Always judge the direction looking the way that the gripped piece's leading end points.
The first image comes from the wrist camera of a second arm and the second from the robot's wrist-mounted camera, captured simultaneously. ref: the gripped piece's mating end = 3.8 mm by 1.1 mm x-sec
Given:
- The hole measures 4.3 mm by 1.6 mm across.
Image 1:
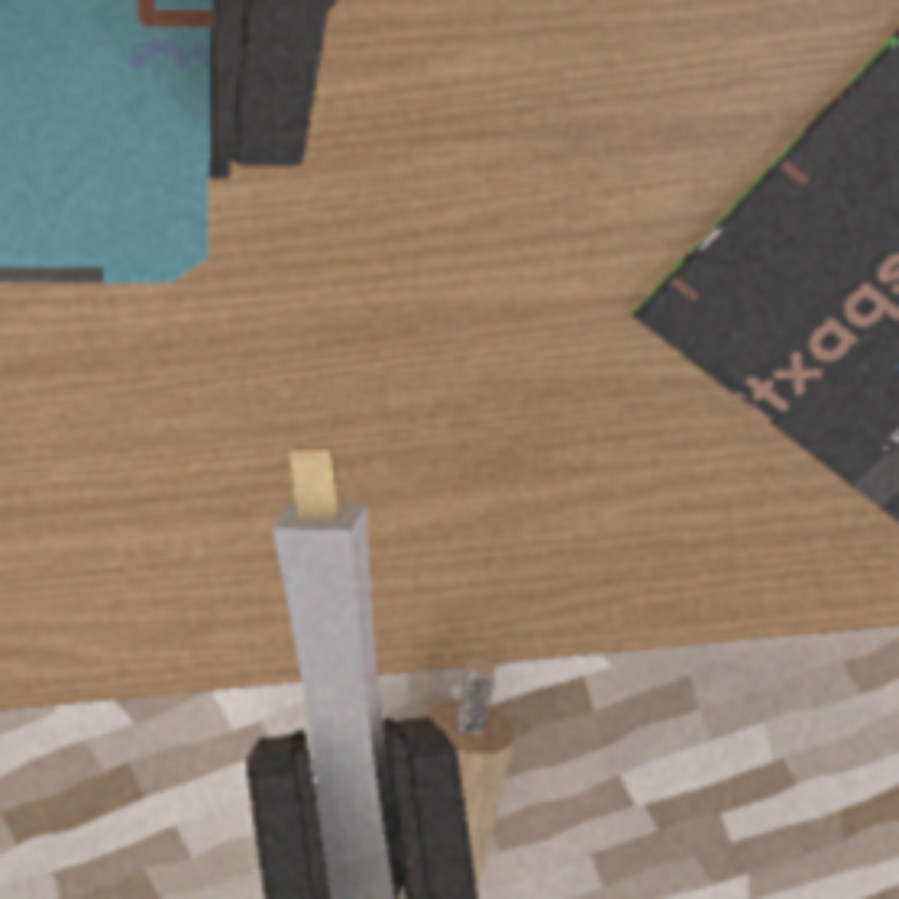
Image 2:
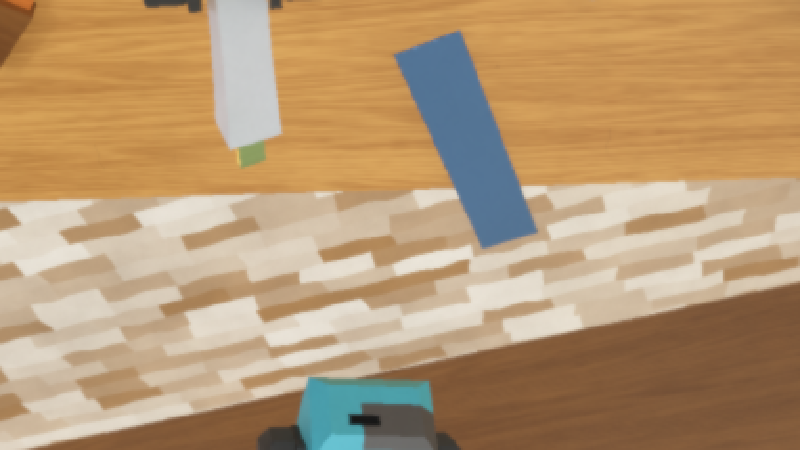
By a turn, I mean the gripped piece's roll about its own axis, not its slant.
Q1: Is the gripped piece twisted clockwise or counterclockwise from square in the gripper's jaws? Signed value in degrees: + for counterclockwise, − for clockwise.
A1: 20

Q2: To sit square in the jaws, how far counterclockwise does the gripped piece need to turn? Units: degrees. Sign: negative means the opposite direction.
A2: -20
